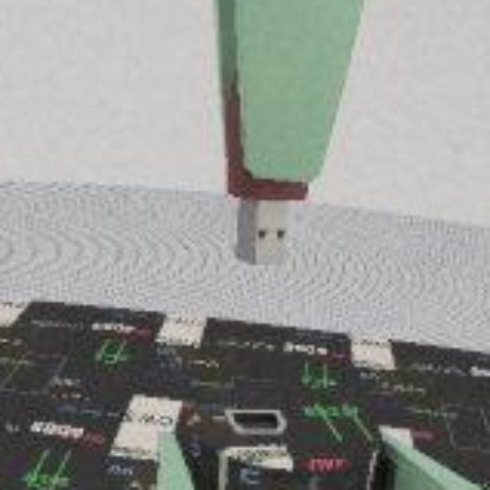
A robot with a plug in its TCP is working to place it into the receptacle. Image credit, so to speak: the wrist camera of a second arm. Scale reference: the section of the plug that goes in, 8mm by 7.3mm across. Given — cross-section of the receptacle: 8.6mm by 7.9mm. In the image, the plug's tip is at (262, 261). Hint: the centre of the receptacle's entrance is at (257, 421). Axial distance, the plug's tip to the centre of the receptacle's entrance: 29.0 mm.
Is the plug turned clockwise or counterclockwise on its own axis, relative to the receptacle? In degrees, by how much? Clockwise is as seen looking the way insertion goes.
Unclear from this view: somewhere between 4.0° clockwise and 29.0° counterclockwise. I'd look again from closer, or from another side.
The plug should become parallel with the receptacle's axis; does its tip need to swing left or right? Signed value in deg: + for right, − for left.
0.0
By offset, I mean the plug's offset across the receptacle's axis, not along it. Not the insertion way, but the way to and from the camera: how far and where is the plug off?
6.0 mm too far from the camera
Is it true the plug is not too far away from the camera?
No
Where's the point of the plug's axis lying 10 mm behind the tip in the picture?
(265, 207)
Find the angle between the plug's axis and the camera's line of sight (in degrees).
78.8
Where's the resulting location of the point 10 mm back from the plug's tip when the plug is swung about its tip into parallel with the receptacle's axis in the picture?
(265, 207)
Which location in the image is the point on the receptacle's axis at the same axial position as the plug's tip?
(269, 268)
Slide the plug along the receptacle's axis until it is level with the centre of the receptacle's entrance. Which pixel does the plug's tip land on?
(251, 408)
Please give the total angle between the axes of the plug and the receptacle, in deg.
0.0
